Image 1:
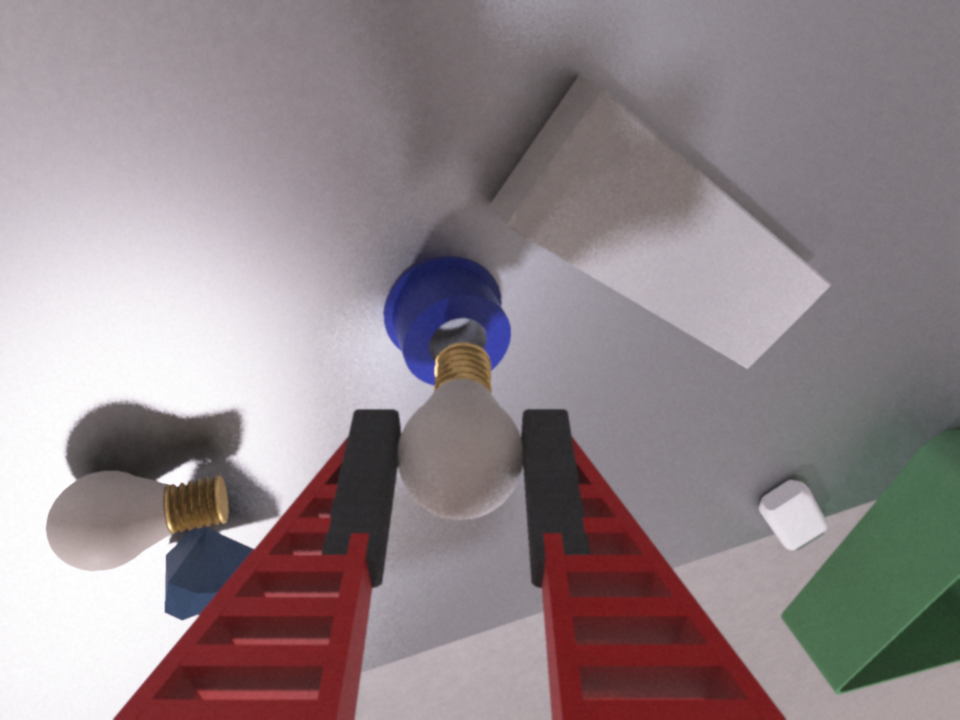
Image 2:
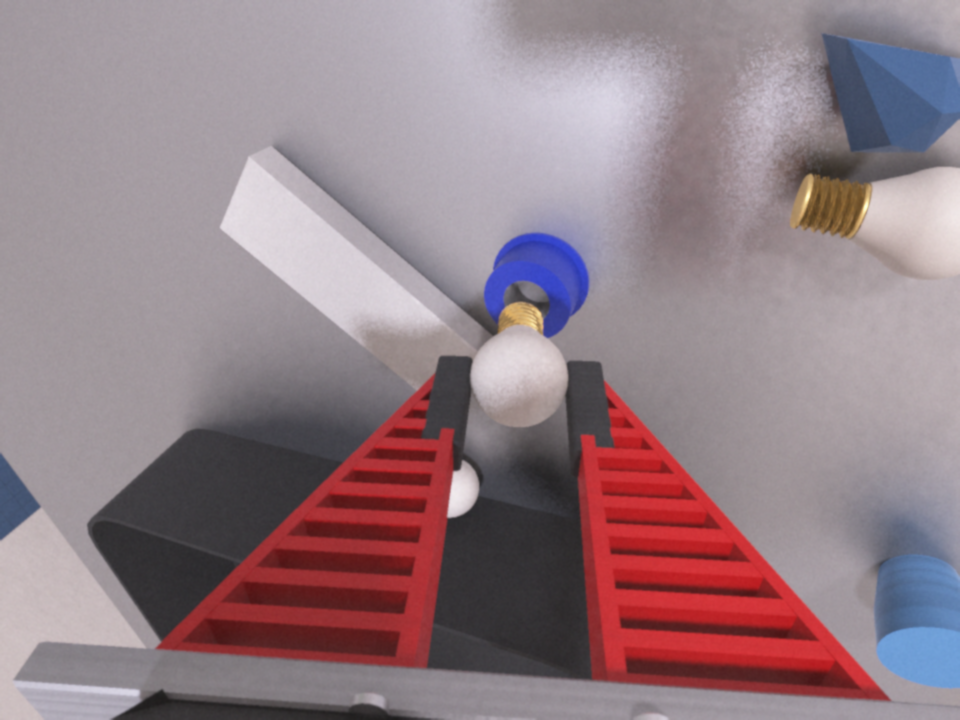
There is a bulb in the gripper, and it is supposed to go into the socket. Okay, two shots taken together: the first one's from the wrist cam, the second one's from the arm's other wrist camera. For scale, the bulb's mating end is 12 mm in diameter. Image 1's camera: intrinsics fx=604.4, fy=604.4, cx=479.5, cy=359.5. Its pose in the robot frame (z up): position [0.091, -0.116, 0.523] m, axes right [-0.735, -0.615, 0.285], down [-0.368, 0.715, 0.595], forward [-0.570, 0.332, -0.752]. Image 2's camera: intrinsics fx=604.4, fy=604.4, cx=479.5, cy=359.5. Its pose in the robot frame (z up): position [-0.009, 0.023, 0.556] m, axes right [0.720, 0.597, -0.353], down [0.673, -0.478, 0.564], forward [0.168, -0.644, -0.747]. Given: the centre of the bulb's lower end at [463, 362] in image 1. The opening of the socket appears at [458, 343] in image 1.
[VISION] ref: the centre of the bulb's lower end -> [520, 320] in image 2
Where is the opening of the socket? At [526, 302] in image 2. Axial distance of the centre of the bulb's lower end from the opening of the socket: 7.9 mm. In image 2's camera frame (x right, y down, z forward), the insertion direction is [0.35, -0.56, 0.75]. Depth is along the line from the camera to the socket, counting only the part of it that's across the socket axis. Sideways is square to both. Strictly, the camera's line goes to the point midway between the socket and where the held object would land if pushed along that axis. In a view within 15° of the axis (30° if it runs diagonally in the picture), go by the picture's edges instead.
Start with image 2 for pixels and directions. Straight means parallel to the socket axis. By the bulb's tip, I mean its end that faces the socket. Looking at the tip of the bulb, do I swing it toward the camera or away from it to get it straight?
Toward
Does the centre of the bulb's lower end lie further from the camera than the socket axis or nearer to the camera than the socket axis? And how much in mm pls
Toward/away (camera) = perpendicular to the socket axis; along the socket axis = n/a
0 mm
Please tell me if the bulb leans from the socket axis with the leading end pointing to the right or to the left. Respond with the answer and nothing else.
left
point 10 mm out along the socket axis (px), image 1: [470, 370]
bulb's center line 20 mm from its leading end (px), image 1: [461, 431]
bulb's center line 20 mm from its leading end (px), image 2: [519, 363]
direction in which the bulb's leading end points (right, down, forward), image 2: [0.07, -0.58, 0.81]
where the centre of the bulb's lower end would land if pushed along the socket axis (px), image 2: [529, 305]
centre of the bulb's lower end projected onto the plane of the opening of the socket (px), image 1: [454, 341]
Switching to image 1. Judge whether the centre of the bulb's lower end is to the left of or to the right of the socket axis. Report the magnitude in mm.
left, 1 mm
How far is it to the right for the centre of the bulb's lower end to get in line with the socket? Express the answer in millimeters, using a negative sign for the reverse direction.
+1
